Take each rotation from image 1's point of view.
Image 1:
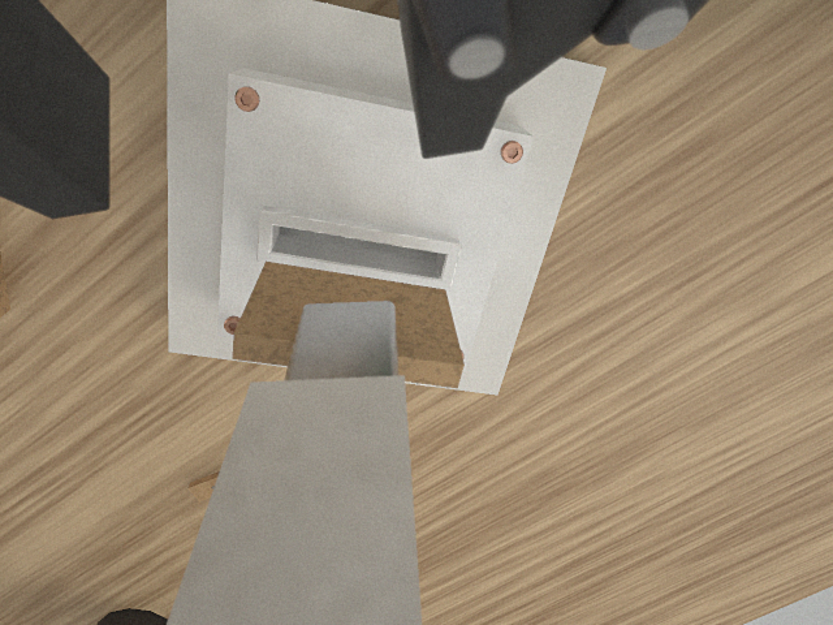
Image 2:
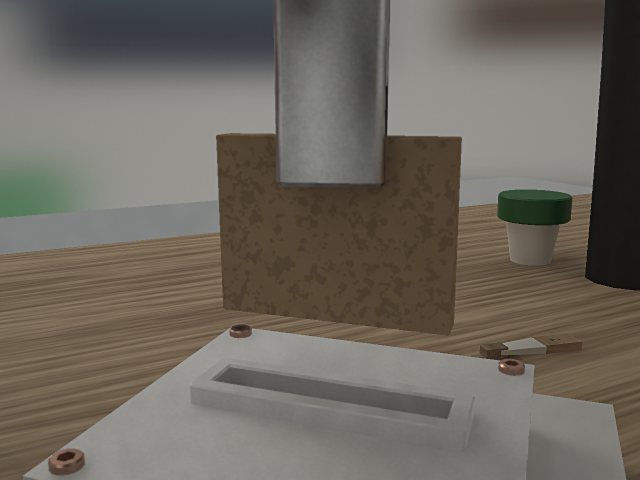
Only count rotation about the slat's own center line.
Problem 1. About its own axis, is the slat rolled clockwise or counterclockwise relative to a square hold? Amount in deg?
12 degrees clockwise
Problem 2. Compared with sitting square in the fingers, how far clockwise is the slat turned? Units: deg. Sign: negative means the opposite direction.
12
